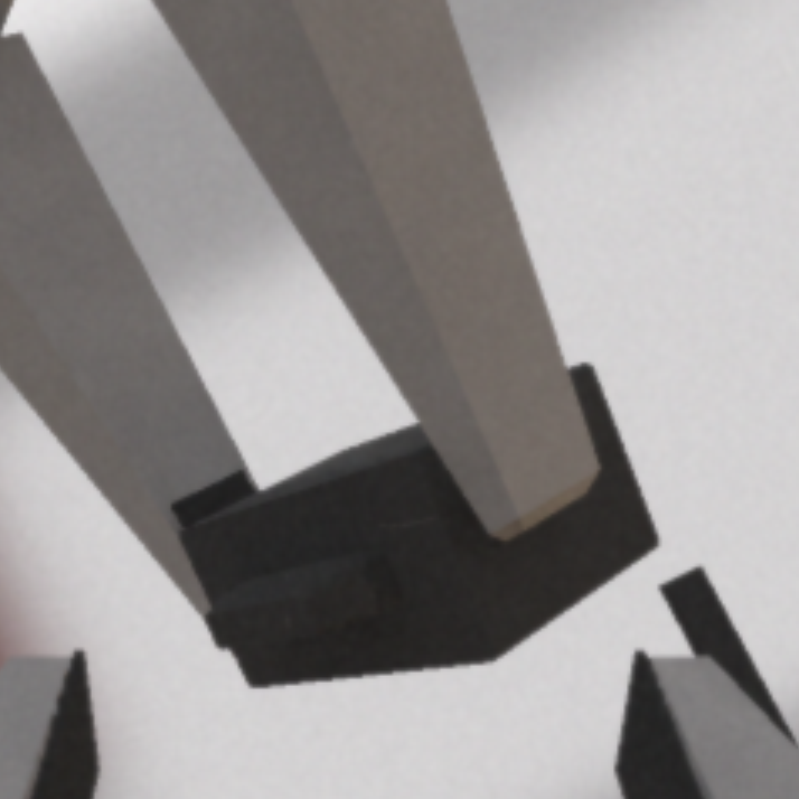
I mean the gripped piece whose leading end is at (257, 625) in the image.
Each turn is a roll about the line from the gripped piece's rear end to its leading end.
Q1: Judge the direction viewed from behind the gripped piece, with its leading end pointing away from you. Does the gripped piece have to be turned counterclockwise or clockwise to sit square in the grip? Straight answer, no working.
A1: clockwise

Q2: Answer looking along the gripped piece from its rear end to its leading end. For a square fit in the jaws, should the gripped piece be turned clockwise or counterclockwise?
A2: clockwise

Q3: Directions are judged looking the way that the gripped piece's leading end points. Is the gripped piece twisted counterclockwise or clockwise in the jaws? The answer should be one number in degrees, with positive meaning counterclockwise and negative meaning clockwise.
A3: 10.9

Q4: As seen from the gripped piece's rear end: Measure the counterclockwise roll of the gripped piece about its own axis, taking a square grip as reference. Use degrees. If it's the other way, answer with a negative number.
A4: 10.9
